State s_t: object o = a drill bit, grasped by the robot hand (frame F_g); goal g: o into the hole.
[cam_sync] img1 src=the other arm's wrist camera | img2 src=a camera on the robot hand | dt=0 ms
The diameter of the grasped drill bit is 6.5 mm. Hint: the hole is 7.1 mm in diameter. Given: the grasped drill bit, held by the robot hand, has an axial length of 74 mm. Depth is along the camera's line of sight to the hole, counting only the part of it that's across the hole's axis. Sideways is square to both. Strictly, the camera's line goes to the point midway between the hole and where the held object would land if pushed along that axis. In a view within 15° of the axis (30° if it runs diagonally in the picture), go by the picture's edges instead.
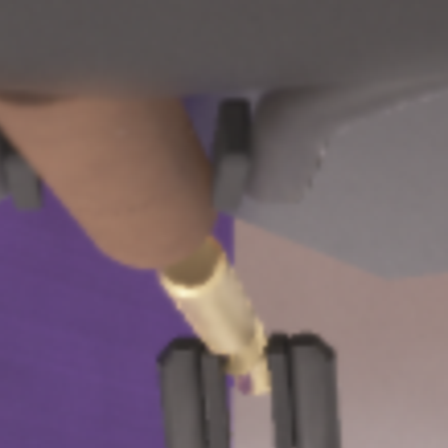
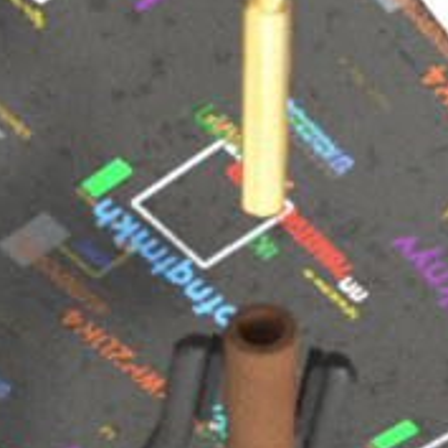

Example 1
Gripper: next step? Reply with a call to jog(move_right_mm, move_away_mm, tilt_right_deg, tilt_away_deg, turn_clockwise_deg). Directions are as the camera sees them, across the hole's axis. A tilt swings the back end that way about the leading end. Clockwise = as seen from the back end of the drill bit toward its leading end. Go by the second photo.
jog(0.1, 0.0, 0, 0, 0)

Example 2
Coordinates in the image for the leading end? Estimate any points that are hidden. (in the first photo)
(189, 261)

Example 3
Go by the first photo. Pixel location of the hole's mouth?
(151, 201)

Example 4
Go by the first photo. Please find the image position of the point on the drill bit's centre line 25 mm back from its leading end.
(219, 310)

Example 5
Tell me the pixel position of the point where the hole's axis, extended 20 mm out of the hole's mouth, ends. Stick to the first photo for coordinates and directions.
(183, 253)

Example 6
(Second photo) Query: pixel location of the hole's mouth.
(261, 328)

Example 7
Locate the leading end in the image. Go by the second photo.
(262, 203)

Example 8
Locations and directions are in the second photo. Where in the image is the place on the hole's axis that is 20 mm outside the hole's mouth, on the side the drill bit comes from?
(263, 222)

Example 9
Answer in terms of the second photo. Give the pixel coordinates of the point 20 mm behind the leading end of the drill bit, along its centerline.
(265, 85)

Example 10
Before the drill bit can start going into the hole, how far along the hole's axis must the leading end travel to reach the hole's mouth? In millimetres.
23.3 mm

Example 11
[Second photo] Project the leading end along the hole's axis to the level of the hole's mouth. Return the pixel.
(260, 328)

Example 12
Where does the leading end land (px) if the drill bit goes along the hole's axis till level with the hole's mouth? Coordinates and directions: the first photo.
(152, 201)
